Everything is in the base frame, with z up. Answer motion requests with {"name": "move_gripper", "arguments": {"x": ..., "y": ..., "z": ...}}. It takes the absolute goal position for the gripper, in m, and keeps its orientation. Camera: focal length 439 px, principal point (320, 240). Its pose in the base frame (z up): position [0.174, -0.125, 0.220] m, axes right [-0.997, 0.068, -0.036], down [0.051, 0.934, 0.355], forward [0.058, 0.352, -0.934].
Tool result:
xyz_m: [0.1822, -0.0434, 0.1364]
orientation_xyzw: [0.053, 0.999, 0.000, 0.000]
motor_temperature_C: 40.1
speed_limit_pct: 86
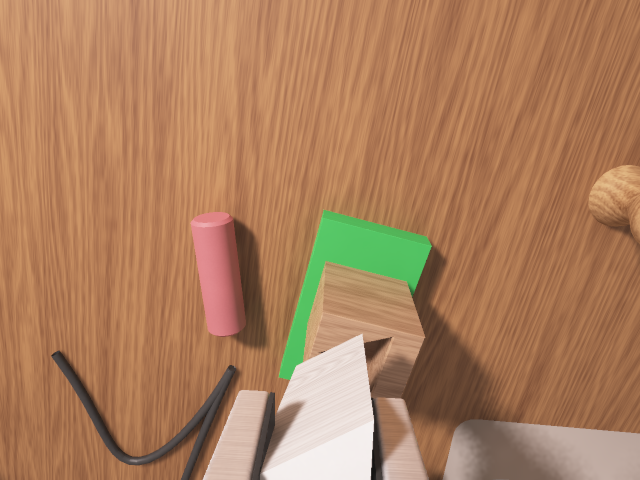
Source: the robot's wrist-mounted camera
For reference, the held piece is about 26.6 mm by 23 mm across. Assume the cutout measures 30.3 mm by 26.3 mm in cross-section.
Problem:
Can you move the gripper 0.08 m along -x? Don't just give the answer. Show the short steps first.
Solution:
Now at [0.1822, -0.0434, 0.1364]
Move by [-0.0800, 0.0000, 0.0000]
x: 0.1822 - 0.0800 = 0.1022
y: -0.0434 + 0.0000 = -0.0434
z: 0.1364 + 0.0000 = 0.1364
=> {"name": "move_gripper", "arguments": {"x": 0.1022, "y": -0.0434, "z": 0.1364}}
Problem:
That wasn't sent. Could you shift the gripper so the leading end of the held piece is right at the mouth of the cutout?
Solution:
{"name": "move_gripper", "arguments": {"x": 0.1736, "y": -0.0283, "z": 0.1131}}
